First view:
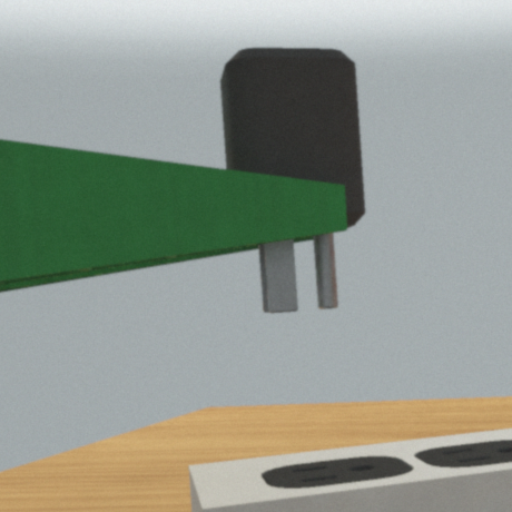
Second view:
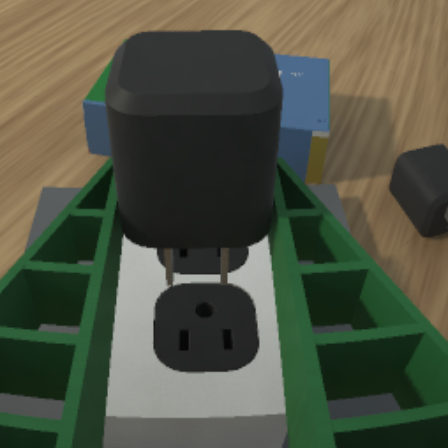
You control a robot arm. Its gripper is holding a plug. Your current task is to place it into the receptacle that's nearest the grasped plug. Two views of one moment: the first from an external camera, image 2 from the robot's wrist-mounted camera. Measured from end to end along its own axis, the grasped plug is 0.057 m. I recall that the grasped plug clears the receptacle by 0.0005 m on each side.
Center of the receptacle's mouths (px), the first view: [337, 470]
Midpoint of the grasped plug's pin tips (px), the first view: [302, 310]
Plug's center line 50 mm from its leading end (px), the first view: [287, 93]
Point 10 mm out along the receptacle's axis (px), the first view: [334, 427]
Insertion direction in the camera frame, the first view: [0.06, 1.00, 0.03]
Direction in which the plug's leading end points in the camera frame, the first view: [0.07, 1.00, 0.02]
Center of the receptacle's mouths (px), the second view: [205, 325]
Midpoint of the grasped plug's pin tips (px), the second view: [196, 260]
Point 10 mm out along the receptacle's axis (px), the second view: [206, 306]
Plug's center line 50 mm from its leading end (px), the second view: [194, 91]
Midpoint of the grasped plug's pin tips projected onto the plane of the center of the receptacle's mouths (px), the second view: [196, 339]
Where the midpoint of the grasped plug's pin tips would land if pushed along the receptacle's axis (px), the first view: [313, 471]
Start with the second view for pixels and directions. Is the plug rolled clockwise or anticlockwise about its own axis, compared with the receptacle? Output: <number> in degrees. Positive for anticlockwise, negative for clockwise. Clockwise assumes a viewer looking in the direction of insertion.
-1.1
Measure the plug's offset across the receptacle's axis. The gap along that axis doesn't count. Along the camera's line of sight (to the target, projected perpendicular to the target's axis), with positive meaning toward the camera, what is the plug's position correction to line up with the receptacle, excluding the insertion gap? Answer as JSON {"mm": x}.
{"mm": -5.2}
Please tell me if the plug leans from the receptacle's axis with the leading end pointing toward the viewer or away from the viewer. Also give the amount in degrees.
Away, 0.3 degrees
